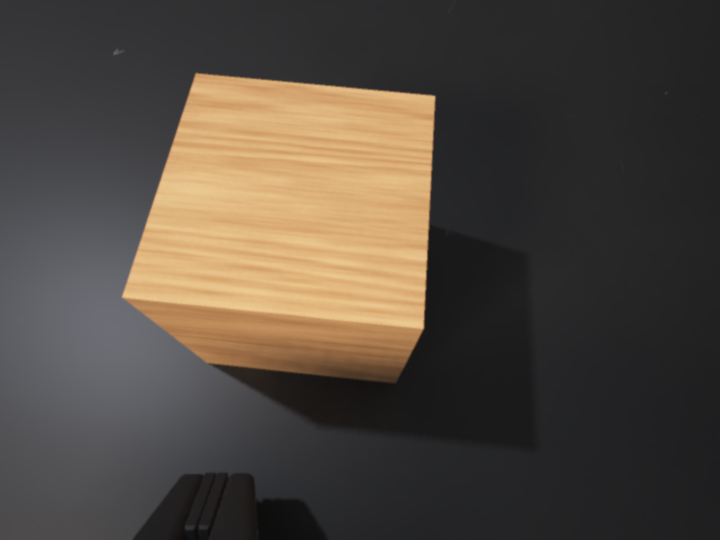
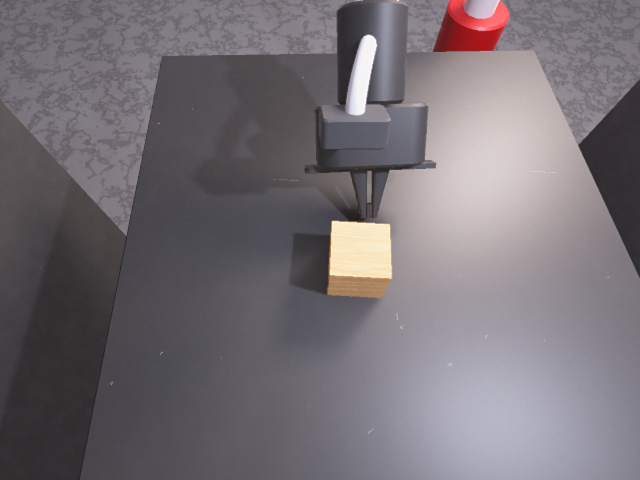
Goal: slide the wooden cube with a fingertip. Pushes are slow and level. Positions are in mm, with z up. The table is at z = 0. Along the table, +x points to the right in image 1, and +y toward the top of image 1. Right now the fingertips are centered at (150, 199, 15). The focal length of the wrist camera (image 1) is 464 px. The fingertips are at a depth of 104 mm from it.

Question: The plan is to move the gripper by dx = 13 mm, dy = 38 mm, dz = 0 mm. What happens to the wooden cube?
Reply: It slides along with almost no turn.

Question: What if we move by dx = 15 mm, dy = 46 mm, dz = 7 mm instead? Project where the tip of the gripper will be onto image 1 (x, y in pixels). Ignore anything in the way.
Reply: (294, 281)

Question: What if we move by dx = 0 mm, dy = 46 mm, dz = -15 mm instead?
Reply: (250, 308)
